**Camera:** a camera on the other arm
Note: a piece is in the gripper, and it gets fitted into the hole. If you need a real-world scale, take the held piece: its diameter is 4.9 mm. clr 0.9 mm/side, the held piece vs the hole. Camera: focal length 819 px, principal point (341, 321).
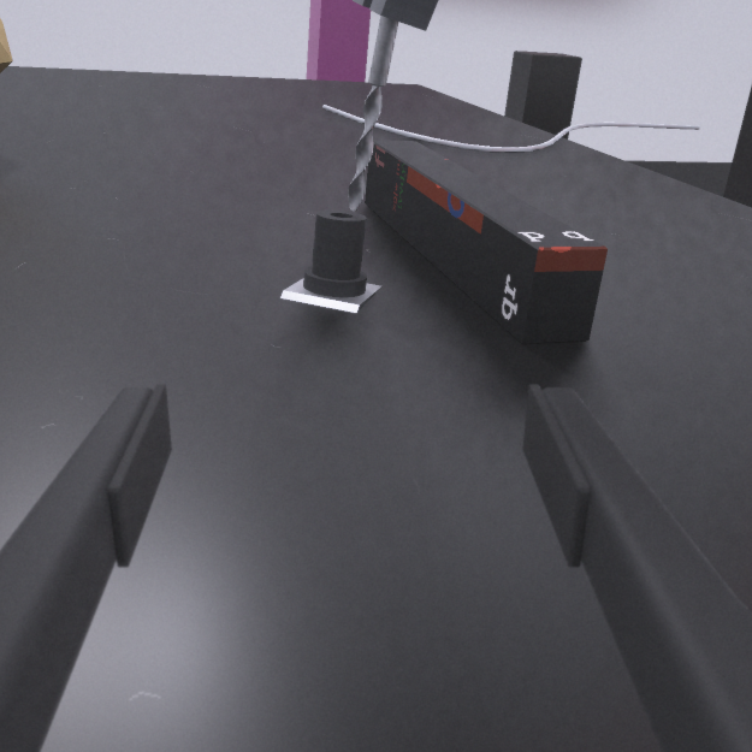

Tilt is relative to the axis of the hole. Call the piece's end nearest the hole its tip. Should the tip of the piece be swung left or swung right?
It should be swung right.
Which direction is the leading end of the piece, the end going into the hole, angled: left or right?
left
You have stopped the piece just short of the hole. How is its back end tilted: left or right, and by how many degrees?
Right, 5°
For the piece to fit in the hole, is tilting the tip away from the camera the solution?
No
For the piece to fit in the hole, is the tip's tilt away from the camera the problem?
Yes
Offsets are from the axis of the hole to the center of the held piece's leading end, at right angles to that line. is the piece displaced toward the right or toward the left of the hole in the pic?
toward the right
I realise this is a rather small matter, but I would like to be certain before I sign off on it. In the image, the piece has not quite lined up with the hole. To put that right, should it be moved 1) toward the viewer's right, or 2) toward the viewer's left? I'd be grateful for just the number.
2
